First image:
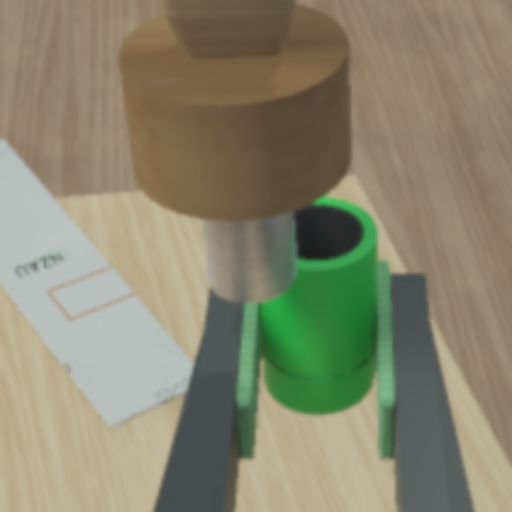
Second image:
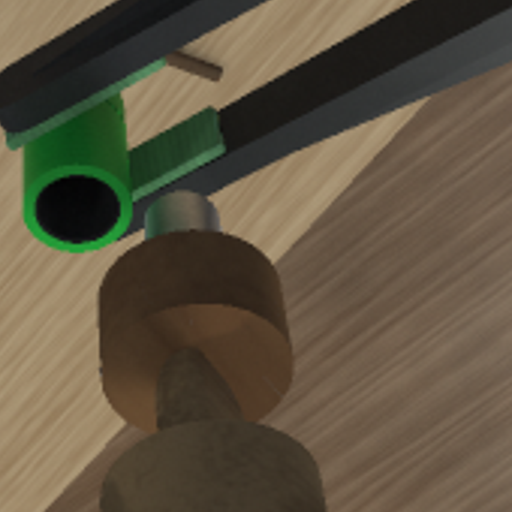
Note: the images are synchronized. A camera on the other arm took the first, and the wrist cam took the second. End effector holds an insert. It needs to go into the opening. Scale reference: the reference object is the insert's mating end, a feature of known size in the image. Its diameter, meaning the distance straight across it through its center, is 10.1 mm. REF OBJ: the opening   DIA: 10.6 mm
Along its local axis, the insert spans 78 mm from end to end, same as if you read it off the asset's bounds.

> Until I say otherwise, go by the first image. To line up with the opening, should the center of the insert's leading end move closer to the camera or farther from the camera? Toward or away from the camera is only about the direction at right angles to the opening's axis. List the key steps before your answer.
The first image: tip at (252, 276), opening at (317, 231)
The second image: tip at (181, 219), opening at (77, 209)
Let g be the gap along the axis, d the offset away from the first image's camera, and s the offset to the right in the first image
s ≈ -7.7 mm
In the first image it looks -4.9 mm out along the axis: 0.8 g + 0.61 d + 0.02 s = -4.9
In the second image it looks 13.6 mm across the axis (right is positive): -0.83 d - 0.56 s = 13.6
Solving: g = 2.6 mm, d = -11.2 mm
=> farther
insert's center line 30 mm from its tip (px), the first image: (233, 37)
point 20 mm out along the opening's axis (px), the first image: (315, 89)
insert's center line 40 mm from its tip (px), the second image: (205, 443)
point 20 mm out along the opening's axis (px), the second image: (81, 308)
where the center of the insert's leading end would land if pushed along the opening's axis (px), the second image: (179, 207)
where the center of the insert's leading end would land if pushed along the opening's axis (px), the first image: (253, 294)
